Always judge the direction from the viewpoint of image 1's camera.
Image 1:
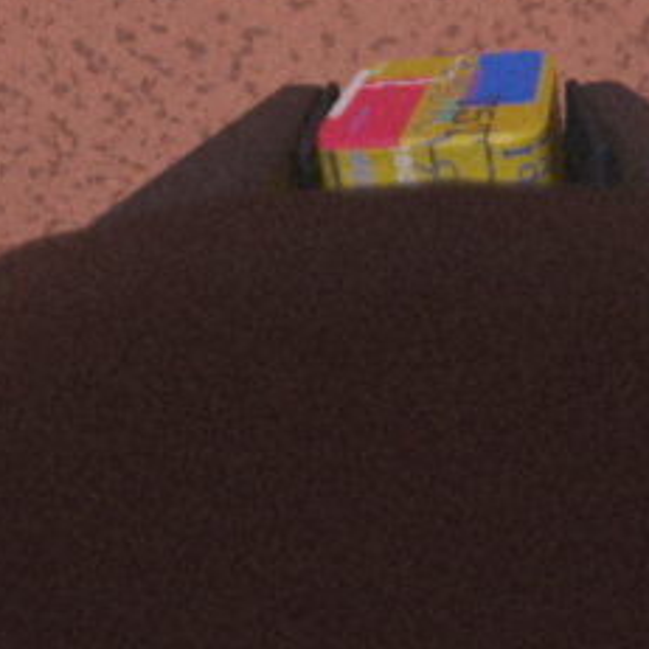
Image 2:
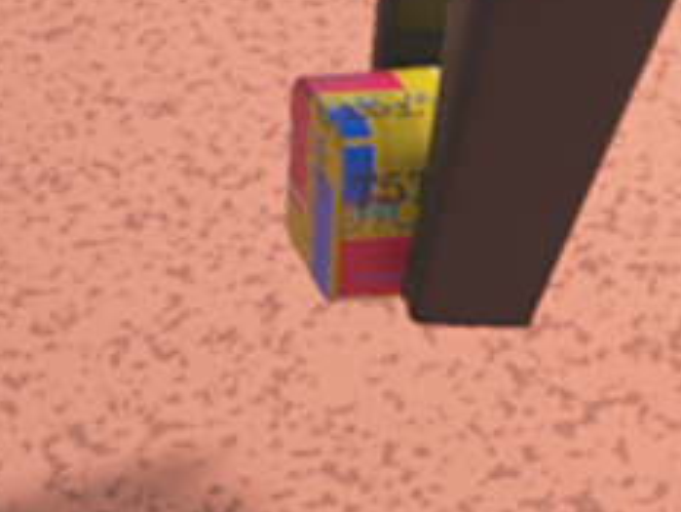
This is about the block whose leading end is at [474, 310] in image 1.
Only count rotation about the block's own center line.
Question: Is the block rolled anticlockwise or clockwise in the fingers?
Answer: clockwise
